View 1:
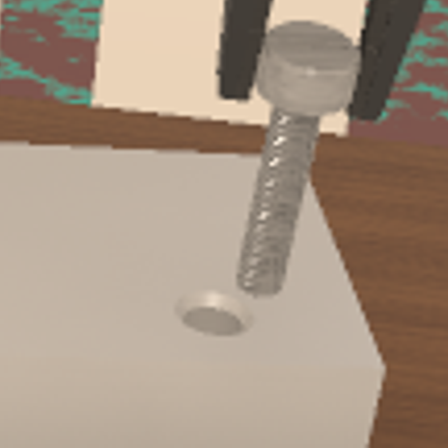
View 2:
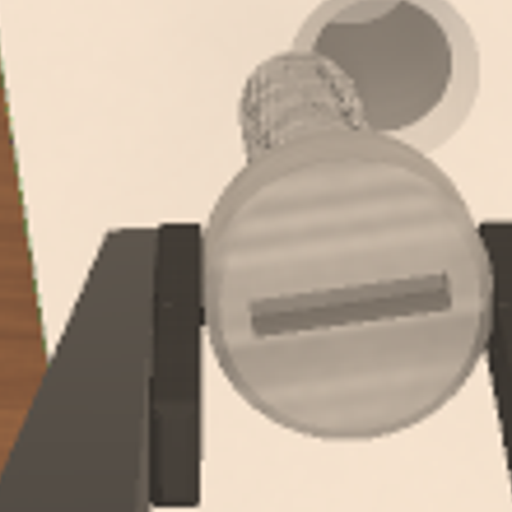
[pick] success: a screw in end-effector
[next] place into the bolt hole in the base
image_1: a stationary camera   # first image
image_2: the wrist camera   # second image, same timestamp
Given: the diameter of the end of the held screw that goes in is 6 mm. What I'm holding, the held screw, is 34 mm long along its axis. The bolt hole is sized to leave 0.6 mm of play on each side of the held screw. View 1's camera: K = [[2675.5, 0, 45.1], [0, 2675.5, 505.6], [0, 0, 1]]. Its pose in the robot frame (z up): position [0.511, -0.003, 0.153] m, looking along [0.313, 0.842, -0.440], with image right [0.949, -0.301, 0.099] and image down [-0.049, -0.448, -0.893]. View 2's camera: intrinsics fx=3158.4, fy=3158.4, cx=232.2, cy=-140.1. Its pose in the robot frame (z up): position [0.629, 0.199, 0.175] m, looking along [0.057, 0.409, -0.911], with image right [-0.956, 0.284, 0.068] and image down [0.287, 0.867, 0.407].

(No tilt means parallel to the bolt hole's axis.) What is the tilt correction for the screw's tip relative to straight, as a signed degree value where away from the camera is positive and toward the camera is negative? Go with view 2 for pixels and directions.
-6.0°
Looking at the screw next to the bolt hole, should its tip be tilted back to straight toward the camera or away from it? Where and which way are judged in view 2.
Its tip should be tilted back toward the camera.
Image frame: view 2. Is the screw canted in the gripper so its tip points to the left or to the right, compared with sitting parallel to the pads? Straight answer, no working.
Left
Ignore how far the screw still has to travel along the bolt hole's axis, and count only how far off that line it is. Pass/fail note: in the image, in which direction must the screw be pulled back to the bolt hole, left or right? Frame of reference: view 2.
Right
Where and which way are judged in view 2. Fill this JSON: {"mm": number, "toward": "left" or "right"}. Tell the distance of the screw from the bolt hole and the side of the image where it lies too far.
{"mm": 4.6, "toward": "left"}
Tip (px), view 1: [258, 283]
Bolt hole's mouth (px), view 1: [214, 313]
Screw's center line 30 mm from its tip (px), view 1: [305, 73]
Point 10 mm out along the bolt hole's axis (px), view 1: [227, 243]
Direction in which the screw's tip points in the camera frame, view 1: [-0.13, 0.74, 0.66]
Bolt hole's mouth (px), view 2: [383, 73]
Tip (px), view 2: [298, 107]
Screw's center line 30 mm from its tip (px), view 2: [343, 277]
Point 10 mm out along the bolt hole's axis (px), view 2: [403, 139]
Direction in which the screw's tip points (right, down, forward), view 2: [-0.04, -0.15, 0.99]
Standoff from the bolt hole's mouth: 4.9 mm
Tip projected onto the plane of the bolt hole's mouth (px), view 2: [291, 76]
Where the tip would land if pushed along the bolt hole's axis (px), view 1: [252, 317]
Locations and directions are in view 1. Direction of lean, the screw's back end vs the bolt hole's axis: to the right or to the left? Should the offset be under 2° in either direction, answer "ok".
ok
